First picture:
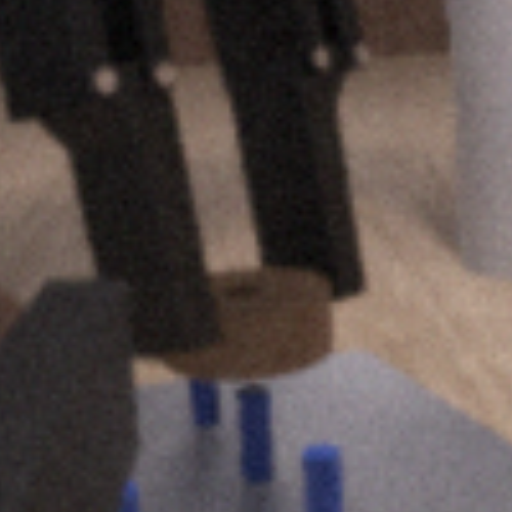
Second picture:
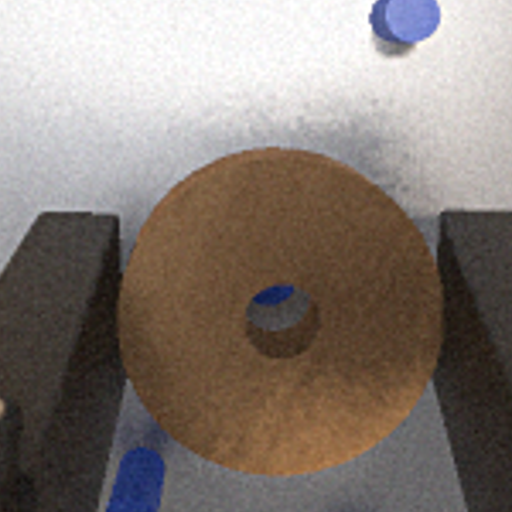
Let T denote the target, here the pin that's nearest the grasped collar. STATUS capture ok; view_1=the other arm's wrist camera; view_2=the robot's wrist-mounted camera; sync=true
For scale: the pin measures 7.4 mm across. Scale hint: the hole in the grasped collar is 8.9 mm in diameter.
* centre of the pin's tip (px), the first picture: x=252, y=389
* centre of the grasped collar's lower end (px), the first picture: x=246, y=351
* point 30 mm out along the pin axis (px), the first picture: x=244, y=257
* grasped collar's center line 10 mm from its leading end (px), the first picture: x=243, y=308
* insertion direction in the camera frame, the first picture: [0.05, 0.98, 0.18]
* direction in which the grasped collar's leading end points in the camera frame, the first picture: [0.06, 0.98, 0.21]
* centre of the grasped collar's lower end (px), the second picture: x=275, y=296
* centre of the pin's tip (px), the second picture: x=268, y=278
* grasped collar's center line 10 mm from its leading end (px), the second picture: x=280, y=314
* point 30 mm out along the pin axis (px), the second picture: x=274, y=333
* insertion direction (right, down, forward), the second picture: [0.00, -0.08, 1.00]
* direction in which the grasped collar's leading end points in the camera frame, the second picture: [-0.03, -0.08, 1.00]
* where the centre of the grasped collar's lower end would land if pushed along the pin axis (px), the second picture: x=273, y=282
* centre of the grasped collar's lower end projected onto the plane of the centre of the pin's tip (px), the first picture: x=249, y=390

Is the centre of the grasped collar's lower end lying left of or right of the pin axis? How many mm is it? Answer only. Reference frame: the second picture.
0.7 mm right

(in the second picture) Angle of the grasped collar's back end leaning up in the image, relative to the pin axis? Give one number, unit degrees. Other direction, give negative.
0

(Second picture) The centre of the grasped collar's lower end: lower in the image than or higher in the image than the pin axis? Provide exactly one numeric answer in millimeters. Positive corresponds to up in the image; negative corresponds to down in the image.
-0.5

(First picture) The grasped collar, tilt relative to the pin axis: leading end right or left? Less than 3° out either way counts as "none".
none

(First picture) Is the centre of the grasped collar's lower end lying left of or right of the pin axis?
left

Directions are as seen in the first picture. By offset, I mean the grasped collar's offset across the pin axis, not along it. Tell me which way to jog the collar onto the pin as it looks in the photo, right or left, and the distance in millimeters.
Right, 0.8 millimeters
